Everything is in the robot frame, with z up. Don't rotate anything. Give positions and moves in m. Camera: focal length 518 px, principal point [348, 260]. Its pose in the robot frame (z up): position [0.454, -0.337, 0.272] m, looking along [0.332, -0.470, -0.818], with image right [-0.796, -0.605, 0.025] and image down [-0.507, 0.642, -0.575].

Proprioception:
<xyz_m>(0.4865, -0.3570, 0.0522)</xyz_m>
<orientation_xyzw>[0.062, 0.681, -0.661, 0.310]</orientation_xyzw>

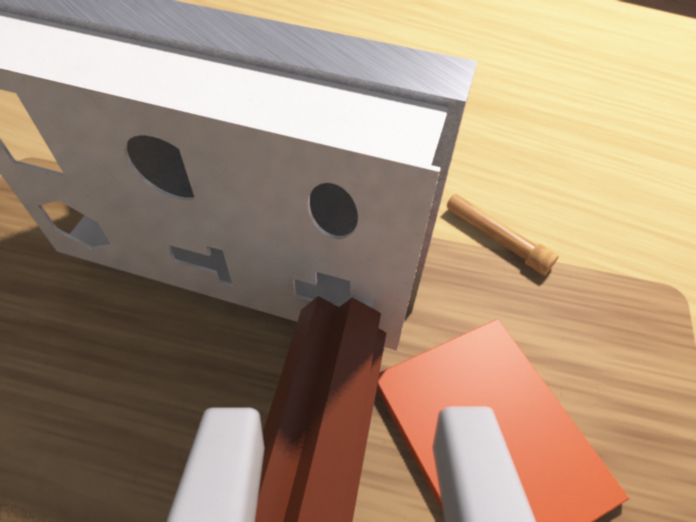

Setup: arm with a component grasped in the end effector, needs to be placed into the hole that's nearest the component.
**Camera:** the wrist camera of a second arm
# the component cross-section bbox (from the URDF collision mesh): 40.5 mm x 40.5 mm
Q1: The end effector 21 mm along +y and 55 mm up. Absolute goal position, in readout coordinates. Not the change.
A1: (0.4865, -0.3360, 0.1072)

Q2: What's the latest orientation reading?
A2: [0.062, 0.681, -0.661, 0.310]

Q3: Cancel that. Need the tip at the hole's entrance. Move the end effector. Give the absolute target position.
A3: (0.4958, -0.3593, 0.0592)
